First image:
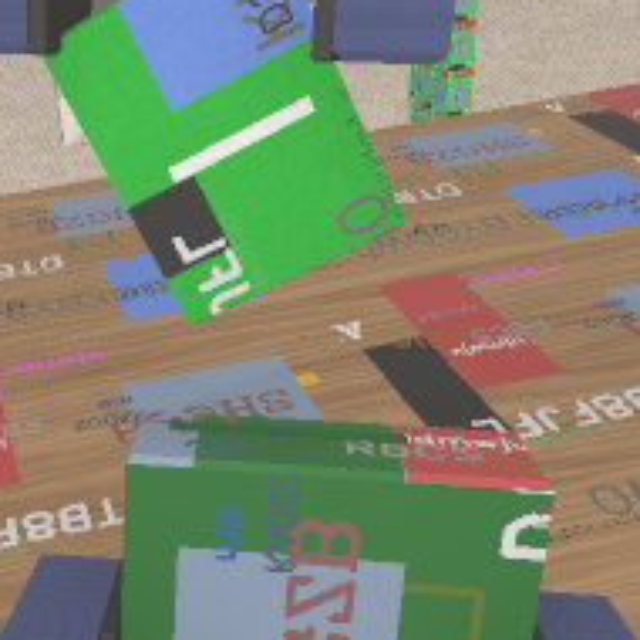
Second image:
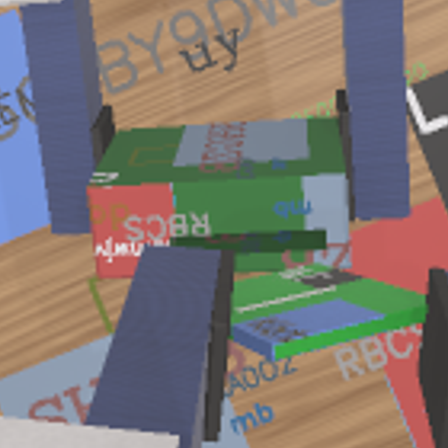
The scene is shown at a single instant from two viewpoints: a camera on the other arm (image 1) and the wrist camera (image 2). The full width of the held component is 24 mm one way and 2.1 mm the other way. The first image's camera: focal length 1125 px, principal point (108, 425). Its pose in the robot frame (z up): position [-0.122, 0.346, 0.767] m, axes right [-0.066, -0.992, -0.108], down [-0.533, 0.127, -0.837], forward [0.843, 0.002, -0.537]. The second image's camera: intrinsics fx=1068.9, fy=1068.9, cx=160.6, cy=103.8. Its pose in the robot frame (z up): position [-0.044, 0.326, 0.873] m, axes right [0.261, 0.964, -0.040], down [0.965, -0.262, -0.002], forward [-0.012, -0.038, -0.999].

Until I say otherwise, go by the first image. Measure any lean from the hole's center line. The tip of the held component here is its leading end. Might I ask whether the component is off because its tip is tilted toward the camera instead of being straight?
No

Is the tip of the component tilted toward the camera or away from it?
away

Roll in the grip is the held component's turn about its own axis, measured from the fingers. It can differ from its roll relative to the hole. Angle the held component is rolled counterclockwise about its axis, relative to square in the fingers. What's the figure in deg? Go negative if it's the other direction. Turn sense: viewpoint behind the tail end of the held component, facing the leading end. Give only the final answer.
13

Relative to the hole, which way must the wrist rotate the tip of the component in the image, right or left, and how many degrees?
Left, 28 degrees

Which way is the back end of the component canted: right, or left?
It's canted left.
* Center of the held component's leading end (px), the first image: (295, 273)
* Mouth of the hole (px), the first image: (287, 432)
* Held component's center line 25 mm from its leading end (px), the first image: (184, 52)
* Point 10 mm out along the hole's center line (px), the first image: (294, 342)
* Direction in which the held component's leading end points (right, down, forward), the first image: [0.49, 0.78, 0.40]
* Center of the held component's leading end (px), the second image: (245, 285)
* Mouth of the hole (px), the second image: (247, 243)
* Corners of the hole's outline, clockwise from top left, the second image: (168, 236), (326, 228), (327, 249), (171, 257)
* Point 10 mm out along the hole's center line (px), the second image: (245, 268)
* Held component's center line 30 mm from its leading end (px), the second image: (353, 326)
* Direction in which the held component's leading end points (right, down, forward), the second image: [-0.36, -0.01, 0.93]
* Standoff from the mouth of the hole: 17.4 mm
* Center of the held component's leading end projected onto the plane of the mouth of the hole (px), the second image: (249, 240)
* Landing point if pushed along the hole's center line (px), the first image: (284, 433)

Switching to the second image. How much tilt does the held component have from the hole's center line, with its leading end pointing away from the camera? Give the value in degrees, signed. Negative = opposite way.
17

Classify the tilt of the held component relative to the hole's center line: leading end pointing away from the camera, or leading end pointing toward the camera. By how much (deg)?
Away, 17°
